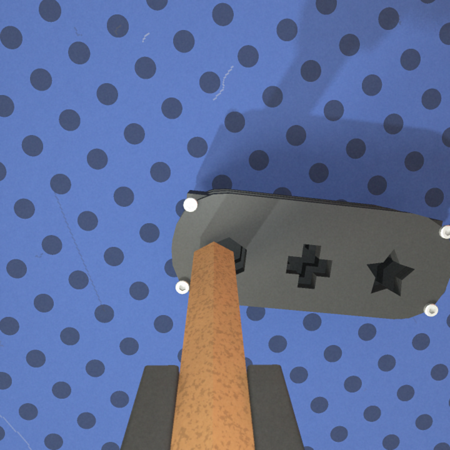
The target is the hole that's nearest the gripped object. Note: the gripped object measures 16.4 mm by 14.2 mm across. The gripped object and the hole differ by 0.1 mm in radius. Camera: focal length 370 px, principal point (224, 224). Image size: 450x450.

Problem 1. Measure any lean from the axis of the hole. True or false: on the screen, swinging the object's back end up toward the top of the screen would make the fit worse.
False

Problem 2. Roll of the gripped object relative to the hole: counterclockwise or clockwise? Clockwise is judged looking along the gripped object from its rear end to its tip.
counterclockwise

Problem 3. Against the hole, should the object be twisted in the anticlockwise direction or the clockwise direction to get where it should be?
clockwise

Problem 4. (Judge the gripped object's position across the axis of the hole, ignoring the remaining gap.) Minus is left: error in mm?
-5 mm

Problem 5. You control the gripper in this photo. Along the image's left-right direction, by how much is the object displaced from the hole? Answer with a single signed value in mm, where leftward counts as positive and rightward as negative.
+5 mm
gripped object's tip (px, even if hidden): (213, 260)
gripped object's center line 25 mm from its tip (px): (213, 297)
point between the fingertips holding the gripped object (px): (213, 382)
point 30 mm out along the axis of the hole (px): (231, 283)
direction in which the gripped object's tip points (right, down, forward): [-0.03, -0.37, 0.93]
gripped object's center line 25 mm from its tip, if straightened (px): (214, 281)
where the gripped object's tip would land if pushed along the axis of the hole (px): (213, 258)
